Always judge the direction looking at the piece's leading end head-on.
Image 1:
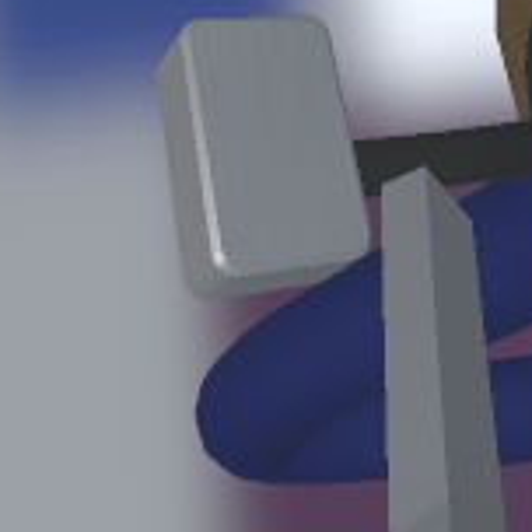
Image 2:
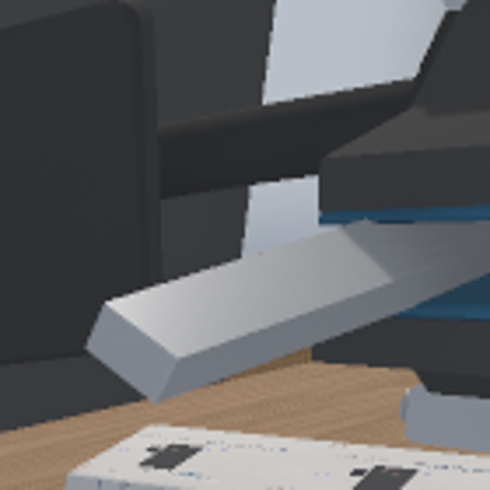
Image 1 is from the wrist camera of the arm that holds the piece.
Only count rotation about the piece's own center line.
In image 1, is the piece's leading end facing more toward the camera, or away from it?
Away
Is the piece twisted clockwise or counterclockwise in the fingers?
Clockwise
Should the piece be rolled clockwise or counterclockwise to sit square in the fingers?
Counterclockwise
